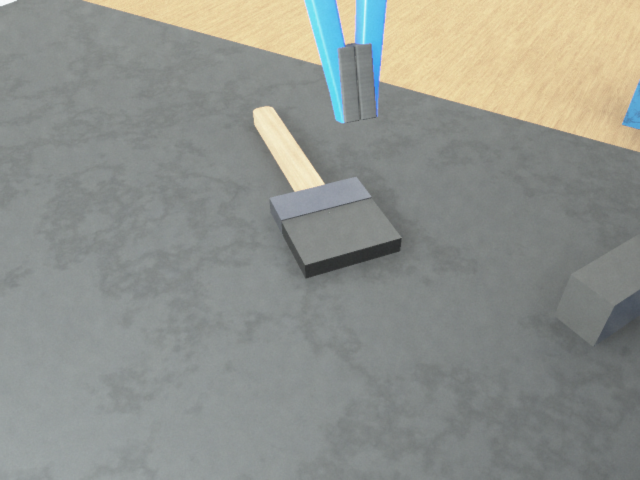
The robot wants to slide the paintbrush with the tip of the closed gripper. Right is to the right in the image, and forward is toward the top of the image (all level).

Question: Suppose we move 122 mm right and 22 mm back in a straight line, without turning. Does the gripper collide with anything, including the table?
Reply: No
